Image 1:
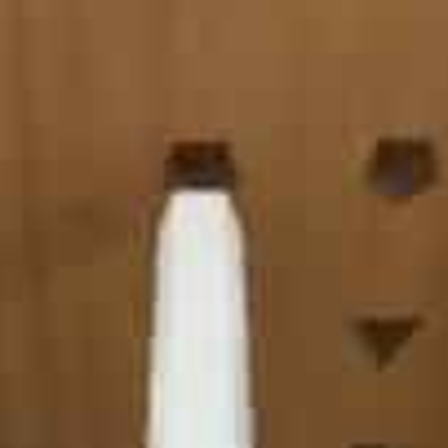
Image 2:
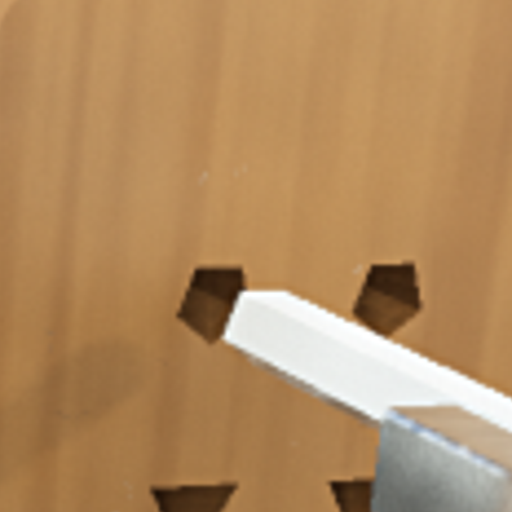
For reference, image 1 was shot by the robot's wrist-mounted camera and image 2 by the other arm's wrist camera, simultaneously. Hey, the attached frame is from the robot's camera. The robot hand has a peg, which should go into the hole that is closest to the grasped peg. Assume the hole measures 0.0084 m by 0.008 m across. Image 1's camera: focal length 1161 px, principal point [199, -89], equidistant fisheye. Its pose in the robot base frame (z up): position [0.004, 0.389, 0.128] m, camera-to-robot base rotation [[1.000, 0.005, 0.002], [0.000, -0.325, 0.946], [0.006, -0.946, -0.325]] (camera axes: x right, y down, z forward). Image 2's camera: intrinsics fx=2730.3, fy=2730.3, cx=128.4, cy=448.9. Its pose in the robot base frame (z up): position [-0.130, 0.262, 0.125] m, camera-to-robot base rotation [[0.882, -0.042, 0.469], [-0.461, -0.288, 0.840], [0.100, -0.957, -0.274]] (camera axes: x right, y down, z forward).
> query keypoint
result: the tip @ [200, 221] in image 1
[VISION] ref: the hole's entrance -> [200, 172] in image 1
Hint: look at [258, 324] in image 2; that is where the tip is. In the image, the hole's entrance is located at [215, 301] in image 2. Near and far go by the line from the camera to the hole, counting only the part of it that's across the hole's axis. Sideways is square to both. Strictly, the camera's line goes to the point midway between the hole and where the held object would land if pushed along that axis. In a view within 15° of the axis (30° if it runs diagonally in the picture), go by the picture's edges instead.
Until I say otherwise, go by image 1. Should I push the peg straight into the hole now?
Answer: Yes. It's lined up and straight, so push it straight in.
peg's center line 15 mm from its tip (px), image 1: [200, 322]
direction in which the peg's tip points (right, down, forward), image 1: [0.00, -0.33, 0.94]
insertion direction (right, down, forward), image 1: [0.00, -0.33, 0.95]
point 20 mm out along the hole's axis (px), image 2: [321, 354]
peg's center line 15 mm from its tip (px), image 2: [340, 366]
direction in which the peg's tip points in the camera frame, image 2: [-0.46, -0.29, 0.84]
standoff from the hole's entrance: 8.5 mm
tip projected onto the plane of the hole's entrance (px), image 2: [215, 303]
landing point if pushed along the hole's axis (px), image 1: [200, 173]
